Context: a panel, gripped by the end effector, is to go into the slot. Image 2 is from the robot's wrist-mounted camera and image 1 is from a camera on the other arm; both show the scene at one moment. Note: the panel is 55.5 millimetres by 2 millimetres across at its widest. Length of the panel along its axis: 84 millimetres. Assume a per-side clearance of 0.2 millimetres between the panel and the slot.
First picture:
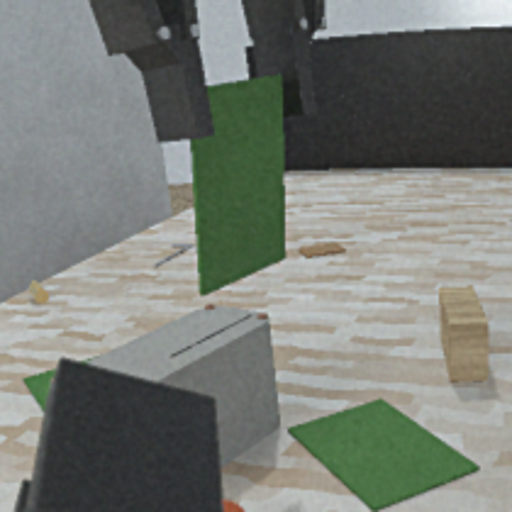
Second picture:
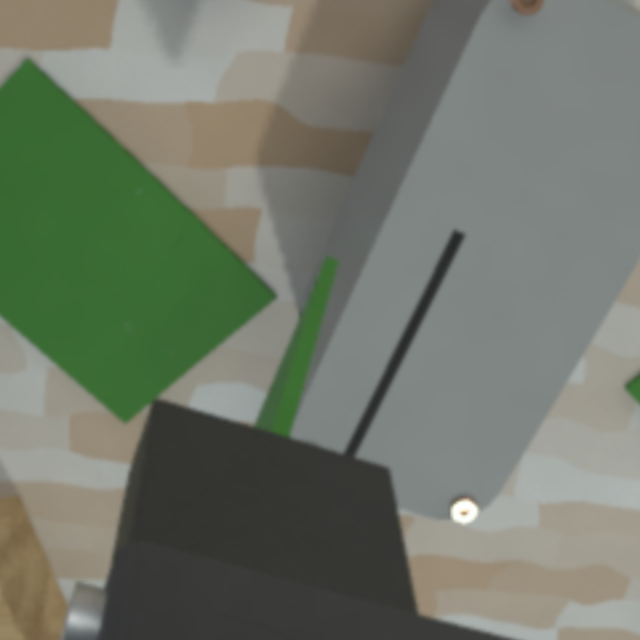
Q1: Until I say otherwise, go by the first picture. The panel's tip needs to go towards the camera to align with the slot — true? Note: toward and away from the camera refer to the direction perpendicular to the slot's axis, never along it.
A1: No

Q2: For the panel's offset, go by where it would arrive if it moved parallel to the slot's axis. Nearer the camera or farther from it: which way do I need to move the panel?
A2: Farther from it.

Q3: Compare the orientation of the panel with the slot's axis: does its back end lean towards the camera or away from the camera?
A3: Towards

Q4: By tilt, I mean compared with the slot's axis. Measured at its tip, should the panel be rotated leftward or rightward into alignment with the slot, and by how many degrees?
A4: Rightward, 4.4°

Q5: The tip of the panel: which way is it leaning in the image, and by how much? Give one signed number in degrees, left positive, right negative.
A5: 4.4°
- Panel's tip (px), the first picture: (245, 276)
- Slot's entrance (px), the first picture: (213, 334)
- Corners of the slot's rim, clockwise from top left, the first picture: (168, 356), (249, 314), (253, 315), (172, 357)
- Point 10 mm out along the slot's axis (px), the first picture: (210, 314)
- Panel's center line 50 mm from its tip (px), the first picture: (240, 162)
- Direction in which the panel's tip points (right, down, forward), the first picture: [0.05, 0.90, 0.43]
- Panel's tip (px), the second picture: (268, 405)
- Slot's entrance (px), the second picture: (397, 357)
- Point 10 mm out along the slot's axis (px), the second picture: (400, 384)
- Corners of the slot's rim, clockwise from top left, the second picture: (454, 229), (466, 234), (348, 470), (337, 466)
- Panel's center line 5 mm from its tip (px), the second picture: (263, 421)
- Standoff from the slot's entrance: 30.9 mm
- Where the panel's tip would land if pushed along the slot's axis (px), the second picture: (278, 318)
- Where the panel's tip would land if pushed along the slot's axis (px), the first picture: (253, 342)

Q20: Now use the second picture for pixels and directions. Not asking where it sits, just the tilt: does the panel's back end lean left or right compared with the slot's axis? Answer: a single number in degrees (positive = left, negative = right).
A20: 5.7

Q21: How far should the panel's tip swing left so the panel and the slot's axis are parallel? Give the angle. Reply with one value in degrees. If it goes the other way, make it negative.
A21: 5.7
